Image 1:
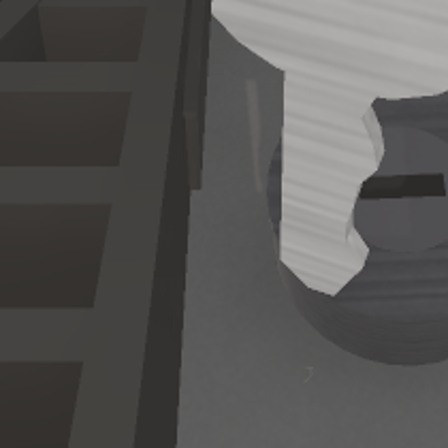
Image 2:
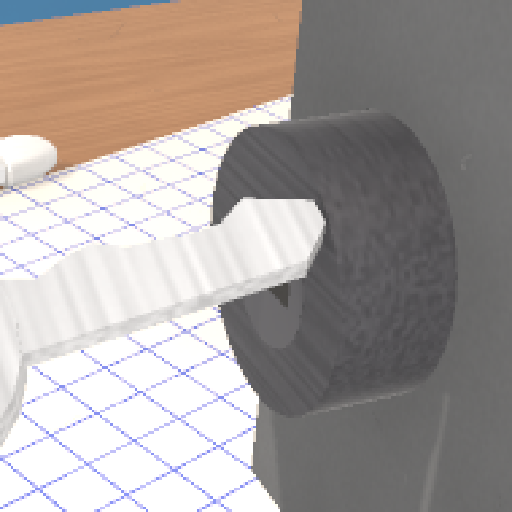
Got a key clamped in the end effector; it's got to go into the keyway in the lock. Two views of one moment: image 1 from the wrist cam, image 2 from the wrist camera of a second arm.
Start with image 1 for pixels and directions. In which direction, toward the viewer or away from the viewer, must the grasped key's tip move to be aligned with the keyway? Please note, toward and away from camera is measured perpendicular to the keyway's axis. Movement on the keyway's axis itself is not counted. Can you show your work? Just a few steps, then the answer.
Image 1: tip at (324,282), keyway at (401,186)
Image 2: tip at (318,219), keyway at (268,275)
Let g be the gap along the axis, d the offset away from image 1's camera, and s the offset to the right in image 1
s ≈ -8.1 mm
In image 1 it looks -10.1 mm out along the axis: 0.47 g + 0.88 d + 0.07 s = -10.1
In image 2 it looks -5.1 mm out along the axis: 0.91 g + 0.25 d + 0.34 s = -5.1
Solving: g = 0.5 mm, d = -11.1 mm
So: away
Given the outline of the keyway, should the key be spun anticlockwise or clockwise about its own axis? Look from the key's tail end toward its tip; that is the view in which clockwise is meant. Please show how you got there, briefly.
Across its tip, its midline runs from (312,278) to (337,286)
Matched to the keyway, that would run from (311,282) to (337,282)
So it's rolled about 22° clockwise
So: anticlockwise
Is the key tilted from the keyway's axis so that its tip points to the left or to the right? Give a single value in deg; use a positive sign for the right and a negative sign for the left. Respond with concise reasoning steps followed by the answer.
Tip at (324,282)
30 mm back along its center line: (339,64)
If it were straight, that would be at (312,128)
The difference has a component of 24.9 px to the right
At about 12.27 px/mm, that's 24.9 / 12.27 = 2.0 mm
Its tail end leans asin(2.0 / 30) = 4° that way, so its tip points to the left
So: -4
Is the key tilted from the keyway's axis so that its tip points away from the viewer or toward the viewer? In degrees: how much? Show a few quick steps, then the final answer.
Tip at (324,282)
30 mm back along its center line: (339,64)
If it were straight, that would be at (312,128)
The difference has a component of 69.4 px away from the viewer
At about 10.45 px/mm, that's 69.4 / 10.45 = 6.6 mm
Its tail end leans asin(6.6 / 30) = 13° that way, so its tip points toward the viewer
So: toward, 13°
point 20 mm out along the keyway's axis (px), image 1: (406,84)
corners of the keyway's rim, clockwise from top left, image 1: (357,177), (442,173), (446,195), (359,200)
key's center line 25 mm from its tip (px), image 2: (55,305)
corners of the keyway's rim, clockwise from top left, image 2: (250,243), (290,286), (287,310), (248,266)
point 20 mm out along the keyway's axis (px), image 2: (82,308)
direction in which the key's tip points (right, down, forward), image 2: [0.94, -0.32, 0.08]
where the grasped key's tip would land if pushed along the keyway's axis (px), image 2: (322,219)
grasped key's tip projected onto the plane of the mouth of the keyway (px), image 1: (324,284)
